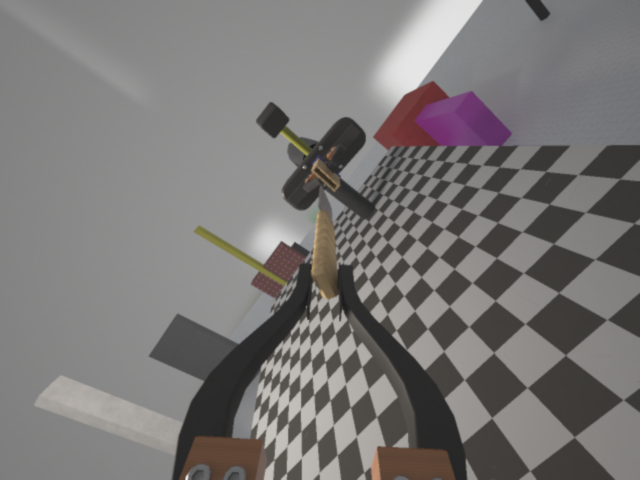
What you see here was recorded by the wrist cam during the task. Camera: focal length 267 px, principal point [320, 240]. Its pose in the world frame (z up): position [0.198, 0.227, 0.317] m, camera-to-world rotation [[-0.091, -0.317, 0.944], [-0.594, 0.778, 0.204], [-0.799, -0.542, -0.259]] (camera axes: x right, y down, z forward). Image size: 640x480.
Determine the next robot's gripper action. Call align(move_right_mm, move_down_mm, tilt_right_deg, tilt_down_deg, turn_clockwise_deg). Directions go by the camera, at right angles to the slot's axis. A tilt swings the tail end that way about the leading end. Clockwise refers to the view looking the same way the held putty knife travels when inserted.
align(-0.6, -14.1, -1, 1, -25)

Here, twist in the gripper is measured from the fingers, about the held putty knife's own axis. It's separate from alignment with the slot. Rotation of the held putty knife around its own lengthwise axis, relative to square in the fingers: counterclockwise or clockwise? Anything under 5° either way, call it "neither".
counterclockwise

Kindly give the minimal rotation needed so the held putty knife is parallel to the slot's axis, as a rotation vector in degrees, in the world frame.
[0, 0, -1]

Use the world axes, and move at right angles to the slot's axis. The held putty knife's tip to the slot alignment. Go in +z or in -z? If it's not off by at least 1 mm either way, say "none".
+z

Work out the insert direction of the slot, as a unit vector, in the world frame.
[0.98, -0.17, -0.03]

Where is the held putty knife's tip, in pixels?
[326, 195]

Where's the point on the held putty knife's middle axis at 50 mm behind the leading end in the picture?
[325, 212]

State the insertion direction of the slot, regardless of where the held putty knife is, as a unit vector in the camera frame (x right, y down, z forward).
[0.04, -0.43, 0.90]

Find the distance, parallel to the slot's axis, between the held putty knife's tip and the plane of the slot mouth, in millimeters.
Unclear when looking along the axis: roughly 8 to 37 mm. A look from the side would help.

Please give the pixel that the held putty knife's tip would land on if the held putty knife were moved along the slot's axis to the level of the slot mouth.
[326, 191]
